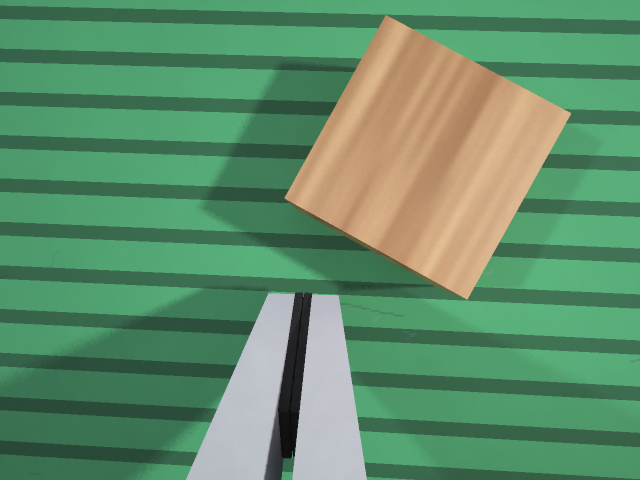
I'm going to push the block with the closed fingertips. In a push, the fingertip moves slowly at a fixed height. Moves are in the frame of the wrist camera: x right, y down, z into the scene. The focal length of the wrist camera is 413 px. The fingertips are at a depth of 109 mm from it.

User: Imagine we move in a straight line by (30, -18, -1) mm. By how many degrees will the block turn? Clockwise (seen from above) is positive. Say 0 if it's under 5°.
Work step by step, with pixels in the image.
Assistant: The push goes from (304, 314) to (418, 248).
In the image, it goes mostly right.
The center of mass is at (413, 168).
The push's line passes below the center of mass.
Pushing right, below the center of mass, turns it counterclockwise.
Answer: -24

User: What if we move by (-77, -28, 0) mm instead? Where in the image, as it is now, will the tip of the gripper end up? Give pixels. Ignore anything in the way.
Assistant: (13, 208)

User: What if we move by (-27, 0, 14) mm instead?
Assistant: (215, 306)
